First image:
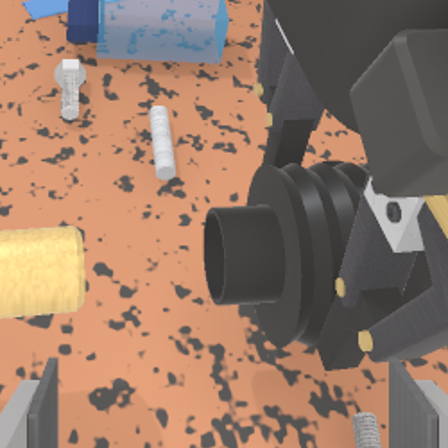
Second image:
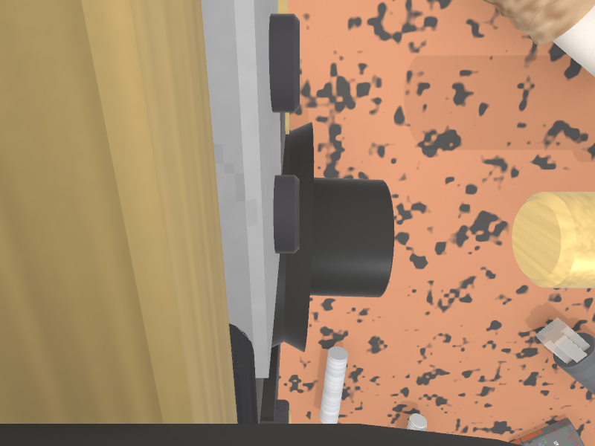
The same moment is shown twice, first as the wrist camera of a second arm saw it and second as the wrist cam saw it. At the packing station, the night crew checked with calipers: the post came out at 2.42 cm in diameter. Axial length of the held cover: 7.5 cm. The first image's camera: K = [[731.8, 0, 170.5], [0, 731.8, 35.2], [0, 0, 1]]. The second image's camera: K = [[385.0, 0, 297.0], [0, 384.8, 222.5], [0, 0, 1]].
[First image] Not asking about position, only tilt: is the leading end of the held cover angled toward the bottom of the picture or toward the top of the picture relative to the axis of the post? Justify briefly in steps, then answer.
Leading end at (213, 255)
30 mm back along its center line: (307, 251)
If it were straight, that would be at (305, 248)
The difference has a component of 3.0 px toward the bottom of the picture
At about 3.35 px/mm, that's 3.0 / 3.35 = 0.9 mm
Its tail end leans asin(0.9 / 30) = 2° that way, so its leading end points toward the top of the picture
So: up
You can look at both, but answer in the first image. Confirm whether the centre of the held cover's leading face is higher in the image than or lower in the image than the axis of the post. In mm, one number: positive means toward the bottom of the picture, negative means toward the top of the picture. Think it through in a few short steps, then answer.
Leading end at (213, 255), post at (81, 267)
Gap along the axis ≈ 39.9 mm
Pushed straight on, it lands at (82, 266)
Its miss has a component of 0.9 px toward the top of the picture
Scale that way ≈ 3.55 px/mm
Offset = 0.9 / 3.55 = 0.3 mm
So: -0.3
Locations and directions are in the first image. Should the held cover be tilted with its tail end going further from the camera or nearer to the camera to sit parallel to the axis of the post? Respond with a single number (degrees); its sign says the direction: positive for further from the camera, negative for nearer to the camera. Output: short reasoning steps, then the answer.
Leading end at (213, 255)
30 mm back along its center line: (307, 251)
If it were straight, that would be at (305, 248)
The difference has a component of 0.8 px nearer to the camera
At about 1.19 px/mm, that's 0.8 / 1.19 = 0.7 mm
Its tail end leans asin(0.7 / 30) = 1° that way, so its leading end points further from the camera
So: 1
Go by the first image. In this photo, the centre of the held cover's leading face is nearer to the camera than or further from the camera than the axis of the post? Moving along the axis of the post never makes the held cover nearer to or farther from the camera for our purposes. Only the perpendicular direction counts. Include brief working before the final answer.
The first image: leading end at (213, 255), post at (81, 267)
The second image: leading end at (379, 238), post at (534, 239)
Let g be the gap along the axis, d the offset away from the first image's camera, and s the offset downward in the first image
s ≈ -0.3 mm
In the first image it looks 40.0 mm out along the axis: 1.0 g - 0.08 d = 40.0
In the second image it looks 32.5 mm out along the axis: 0.85 g + 0.51 d + 0.1 s = 32.5
Solving: g = 39.8 mm, d = -2.5 mm
So: nearer
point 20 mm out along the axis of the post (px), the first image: (147, 262)
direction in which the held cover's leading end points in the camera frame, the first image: [-0.98, -0.01, -0.18]
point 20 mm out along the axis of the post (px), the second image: (455, 239)
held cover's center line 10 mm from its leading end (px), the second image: (338, 237)
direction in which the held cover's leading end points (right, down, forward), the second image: [1.00, 0.03, 0.01]
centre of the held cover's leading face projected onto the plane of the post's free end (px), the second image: (540, 238)
